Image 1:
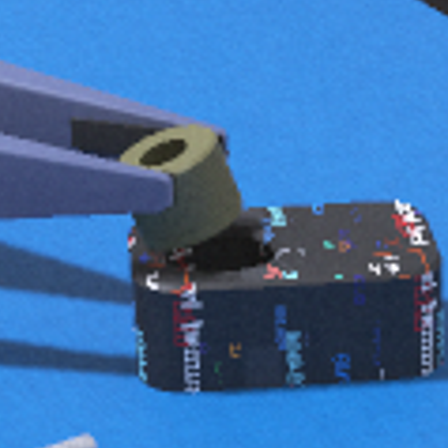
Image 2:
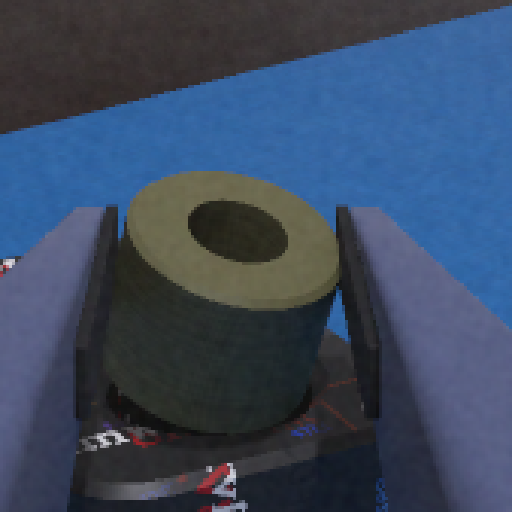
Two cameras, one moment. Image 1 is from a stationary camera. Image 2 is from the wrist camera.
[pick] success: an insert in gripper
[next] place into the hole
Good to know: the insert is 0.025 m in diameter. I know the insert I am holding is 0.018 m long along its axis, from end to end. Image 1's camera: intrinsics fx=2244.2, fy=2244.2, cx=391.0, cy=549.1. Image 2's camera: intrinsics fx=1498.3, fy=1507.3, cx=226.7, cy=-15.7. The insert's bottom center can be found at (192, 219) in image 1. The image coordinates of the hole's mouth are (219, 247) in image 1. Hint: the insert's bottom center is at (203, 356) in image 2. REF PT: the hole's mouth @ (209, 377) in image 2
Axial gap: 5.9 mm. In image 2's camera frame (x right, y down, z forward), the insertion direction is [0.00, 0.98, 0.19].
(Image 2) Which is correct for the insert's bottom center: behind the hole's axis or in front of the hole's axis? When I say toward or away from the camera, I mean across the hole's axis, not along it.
in front
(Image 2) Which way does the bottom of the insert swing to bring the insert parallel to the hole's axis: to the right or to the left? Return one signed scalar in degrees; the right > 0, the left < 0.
12.4
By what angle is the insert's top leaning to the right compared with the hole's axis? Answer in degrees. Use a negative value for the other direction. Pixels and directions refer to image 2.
12.4
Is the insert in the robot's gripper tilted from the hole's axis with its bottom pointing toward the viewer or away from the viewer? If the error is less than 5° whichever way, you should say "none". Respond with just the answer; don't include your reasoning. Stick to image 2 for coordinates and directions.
away
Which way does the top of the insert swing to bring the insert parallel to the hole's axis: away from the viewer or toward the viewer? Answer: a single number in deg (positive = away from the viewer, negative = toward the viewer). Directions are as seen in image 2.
15.0
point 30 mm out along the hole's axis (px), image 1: (213, 122)
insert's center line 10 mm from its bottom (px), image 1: (176, 182)
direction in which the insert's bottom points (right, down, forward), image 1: [0.32, 0.76, 0.57]
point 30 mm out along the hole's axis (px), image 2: (209, 139)
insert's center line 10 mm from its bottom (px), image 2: (222, 287)
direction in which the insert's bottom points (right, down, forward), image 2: [-0.22, 0.88, 0.42]
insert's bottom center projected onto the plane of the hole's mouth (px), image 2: (204, 403)
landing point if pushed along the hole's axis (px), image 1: (194, 243)
